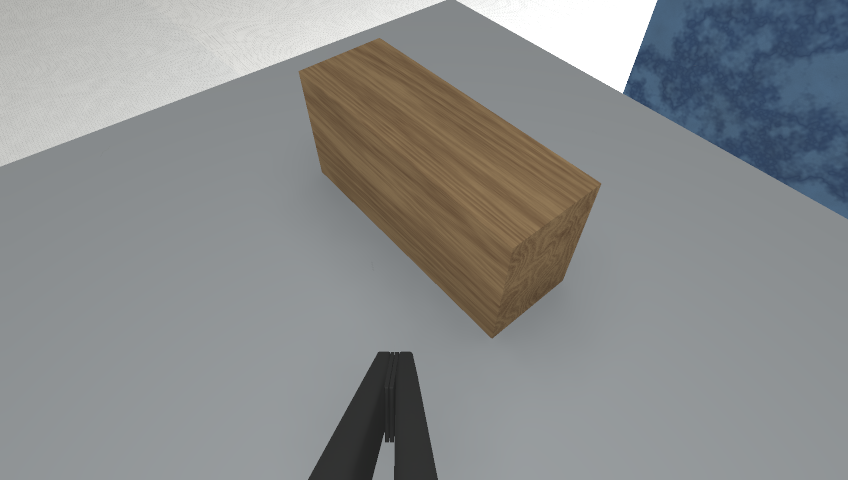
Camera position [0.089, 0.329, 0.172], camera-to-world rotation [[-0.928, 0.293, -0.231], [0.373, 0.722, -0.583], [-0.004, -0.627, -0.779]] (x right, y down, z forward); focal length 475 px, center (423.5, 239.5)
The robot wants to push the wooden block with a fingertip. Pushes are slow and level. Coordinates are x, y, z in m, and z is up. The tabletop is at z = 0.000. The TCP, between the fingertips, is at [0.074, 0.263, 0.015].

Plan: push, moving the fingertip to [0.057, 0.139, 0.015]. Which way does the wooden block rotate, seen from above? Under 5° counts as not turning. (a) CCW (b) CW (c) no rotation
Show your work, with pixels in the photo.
The push goes from [395, 375] to [344, 144].
In the photo, it goes mostly up.
The center of mass is at [431, 176]. Projected to the push's height, it's at [431, 199].
The push's line passes left of the center of mass.
Pushing up, left of the center of mass, turns it clockwise.
Answer: b

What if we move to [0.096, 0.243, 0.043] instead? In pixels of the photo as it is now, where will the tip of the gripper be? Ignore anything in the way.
[304, 305]

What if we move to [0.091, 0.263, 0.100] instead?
[295, 228]

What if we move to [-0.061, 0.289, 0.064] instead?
[842, 222]

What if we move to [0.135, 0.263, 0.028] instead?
[198, 431]

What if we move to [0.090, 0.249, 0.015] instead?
[339, 355]
